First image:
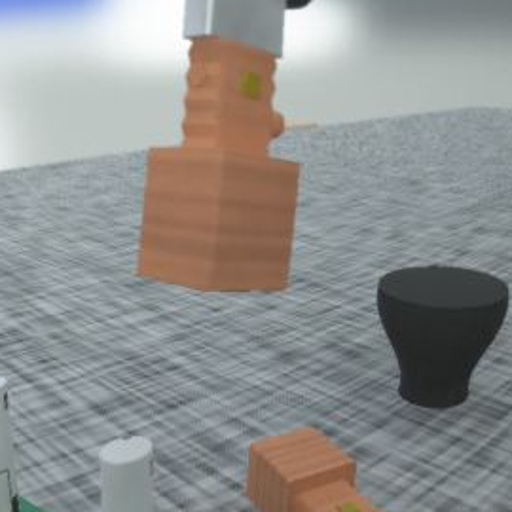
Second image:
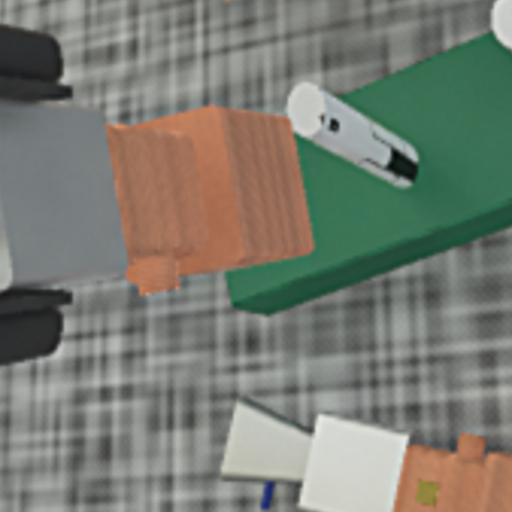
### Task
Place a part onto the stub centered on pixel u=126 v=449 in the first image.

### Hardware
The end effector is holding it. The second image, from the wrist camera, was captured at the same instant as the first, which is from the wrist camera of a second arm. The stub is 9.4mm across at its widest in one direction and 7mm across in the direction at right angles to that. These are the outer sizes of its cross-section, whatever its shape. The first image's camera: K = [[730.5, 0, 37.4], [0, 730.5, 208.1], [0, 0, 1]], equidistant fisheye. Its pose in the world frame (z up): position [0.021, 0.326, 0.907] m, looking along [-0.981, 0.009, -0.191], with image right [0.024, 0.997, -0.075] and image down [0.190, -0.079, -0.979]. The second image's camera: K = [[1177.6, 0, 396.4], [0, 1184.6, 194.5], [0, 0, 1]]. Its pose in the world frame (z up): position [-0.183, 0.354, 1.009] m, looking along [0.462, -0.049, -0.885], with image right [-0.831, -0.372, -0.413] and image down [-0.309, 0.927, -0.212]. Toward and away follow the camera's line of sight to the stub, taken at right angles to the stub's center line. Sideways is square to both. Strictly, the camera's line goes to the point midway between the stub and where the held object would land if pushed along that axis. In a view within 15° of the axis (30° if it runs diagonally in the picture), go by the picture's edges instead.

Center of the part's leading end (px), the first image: (211, 282)
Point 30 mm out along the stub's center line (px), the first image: (118, 264)
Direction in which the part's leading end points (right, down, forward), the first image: [-0.10, 0.99, 0.04]
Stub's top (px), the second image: (306, 109)
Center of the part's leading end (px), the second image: (249, 195)
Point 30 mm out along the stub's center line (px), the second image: (202, 49)
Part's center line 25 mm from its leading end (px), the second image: (153, 195)
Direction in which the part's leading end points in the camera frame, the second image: [0.35, 0.00, 0.94]
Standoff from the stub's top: 22.3 mm
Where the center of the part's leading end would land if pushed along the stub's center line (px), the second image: (323, 225)
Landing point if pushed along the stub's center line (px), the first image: (211, 406)

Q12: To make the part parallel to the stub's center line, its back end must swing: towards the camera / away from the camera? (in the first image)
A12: Towards

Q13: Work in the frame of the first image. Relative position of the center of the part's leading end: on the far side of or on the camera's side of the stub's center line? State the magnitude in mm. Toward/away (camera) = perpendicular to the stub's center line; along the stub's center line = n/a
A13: 14.1 mm to the far side

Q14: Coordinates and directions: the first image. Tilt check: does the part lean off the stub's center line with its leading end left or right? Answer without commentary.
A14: Left

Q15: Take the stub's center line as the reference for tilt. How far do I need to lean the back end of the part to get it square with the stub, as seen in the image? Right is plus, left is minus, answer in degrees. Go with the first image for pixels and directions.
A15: -8°

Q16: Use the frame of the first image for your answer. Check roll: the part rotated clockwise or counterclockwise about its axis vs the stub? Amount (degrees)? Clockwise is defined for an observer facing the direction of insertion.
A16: 9 degrees clockwise
